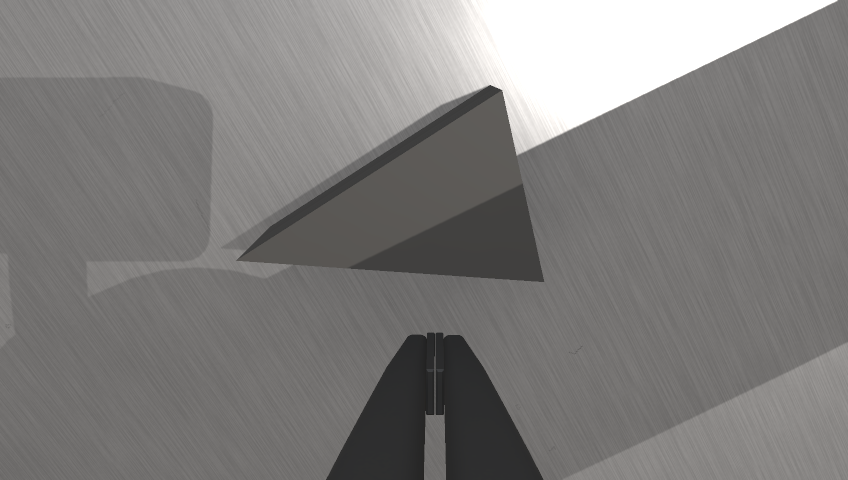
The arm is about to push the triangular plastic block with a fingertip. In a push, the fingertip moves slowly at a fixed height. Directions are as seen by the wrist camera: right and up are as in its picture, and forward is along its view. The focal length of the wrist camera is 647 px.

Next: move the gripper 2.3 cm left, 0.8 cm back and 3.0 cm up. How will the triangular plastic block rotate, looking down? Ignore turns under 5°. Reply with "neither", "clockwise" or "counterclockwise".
clockwise
